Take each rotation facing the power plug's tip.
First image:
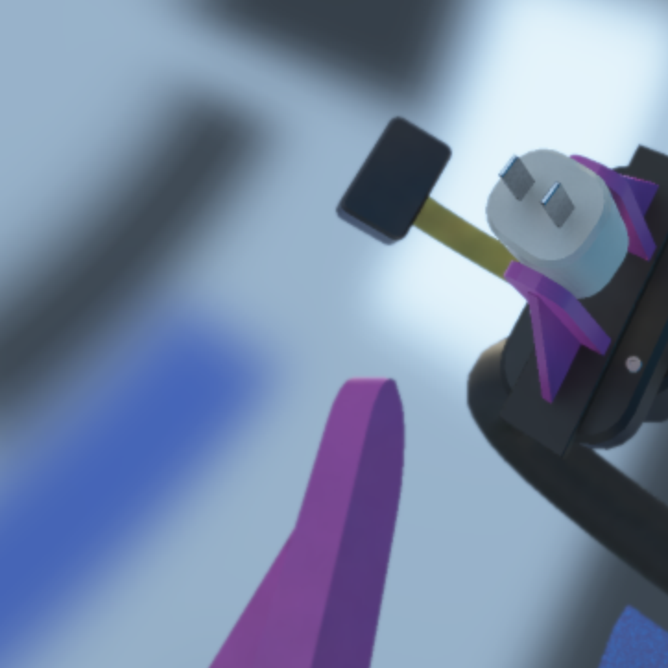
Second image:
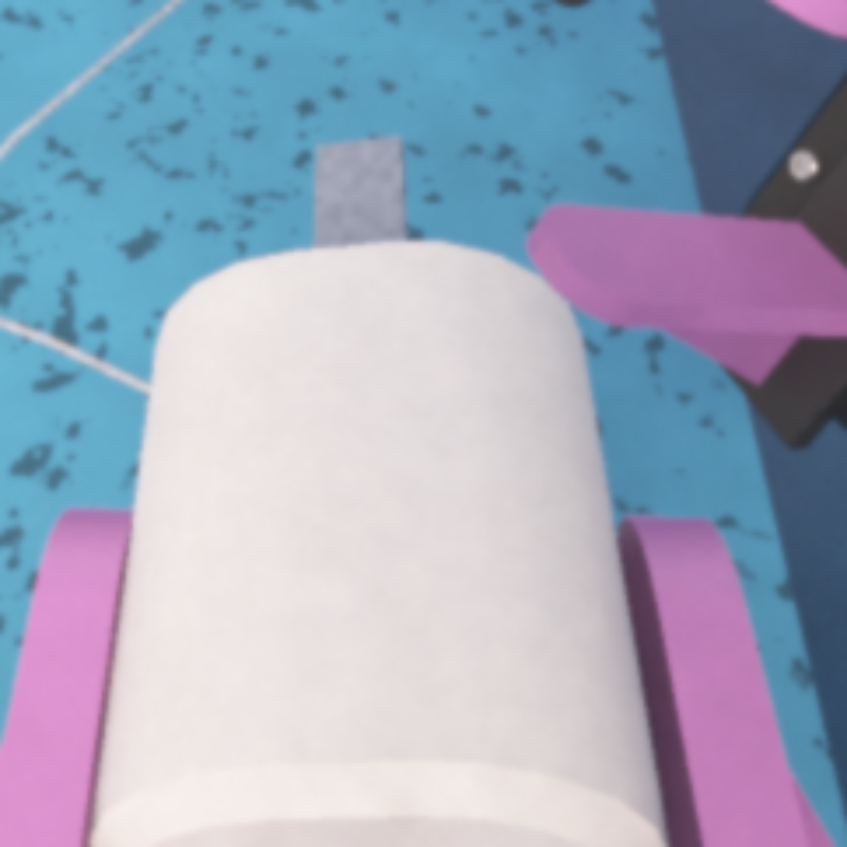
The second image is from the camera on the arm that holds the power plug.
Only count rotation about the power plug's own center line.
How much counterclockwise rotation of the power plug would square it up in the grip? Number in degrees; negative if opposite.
8
